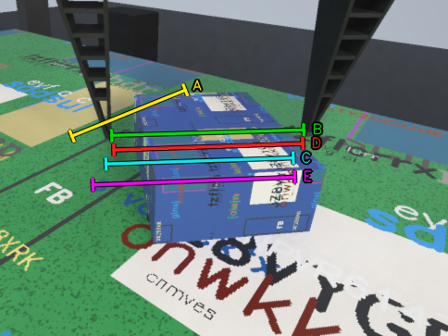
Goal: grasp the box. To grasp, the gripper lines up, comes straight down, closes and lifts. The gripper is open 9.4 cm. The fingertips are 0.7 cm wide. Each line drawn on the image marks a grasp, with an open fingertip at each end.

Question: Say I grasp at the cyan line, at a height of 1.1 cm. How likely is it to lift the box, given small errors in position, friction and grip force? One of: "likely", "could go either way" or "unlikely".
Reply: likely
